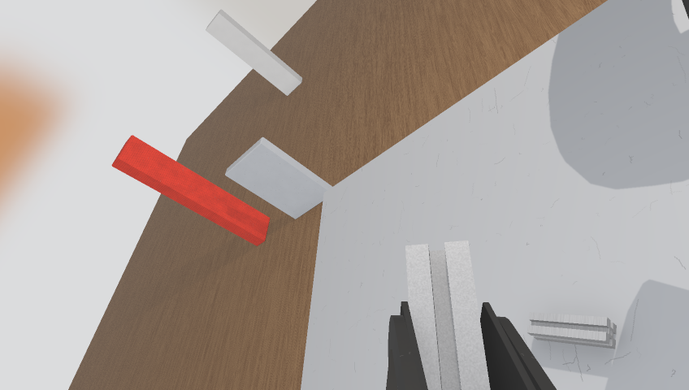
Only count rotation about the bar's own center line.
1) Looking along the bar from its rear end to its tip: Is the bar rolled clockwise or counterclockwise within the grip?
counterclockwise
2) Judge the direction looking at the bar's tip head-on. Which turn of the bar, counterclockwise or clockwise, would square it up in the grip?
counterclockwise
